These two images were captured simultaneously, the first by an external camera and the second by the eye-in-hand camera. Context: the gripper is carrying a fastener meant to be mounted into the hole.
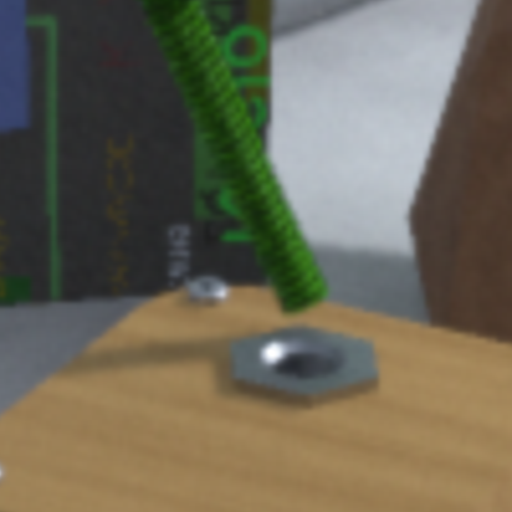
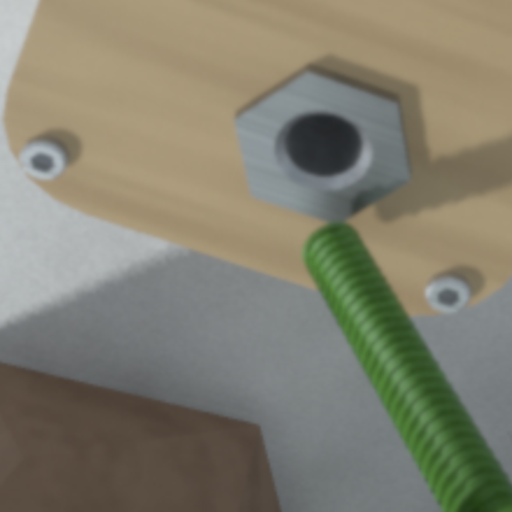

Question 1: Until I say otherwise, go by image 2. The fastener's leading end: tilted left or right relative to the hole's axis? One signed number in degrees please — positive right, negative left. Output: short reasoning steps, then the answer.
Leading end at (329, 245)
30 mm back along its center line: (462, 472)
If it were straight, that would be at (295, 495)
The difference has a component of 163.7 px right
At about 12.49 px/mm, that's 163.7 / 12.49 = 13.1 mm
Its back end leans asin(13.1 / 30) = 26° that way, so its leading end points left
Final answer: -26

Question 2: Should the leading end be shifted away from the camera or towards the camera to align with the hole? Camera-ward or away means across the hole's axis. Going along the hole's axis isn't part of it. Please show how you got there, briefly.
Image 2: leading end at (329, 245), hole at (323, 150)
Image 1: leading end at (305, 302), hole at (304, 359)
Let g be the gap along the axis, d the offset away from image 2's camera, and s the offset to the right in image 2
s ≈ 1.9 mm
In image 2 it looks 8.7 mm out along the axis: 0.6 g + 0.8 d - 0.01 s = 8.7
In image 1 it looks 5.9 mm out along the axis: 0.91 g + 0.4 d + 0.08 s = 5.9
Solving: g = 2.3 mm, d = 9.2 mm
Final answer: Towards
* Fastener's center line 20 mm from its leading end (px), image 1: (228, 133)
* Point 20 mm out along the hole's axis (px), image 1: (309, 176)
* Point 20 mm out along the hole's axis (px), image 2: (301, 295)
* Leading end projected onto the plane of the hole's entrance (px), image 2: (331, 229)
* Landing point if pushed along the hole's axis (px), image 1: (305, 322)

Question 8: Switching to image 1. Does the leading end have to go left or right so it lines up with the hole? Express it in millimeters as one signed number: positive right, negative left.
0.0

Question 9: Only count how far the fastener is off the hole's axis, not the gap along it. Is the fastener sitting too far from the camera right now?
Yes

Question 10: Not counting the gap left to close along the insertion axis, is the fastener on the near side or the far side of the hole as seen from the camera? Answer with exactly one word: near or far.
far
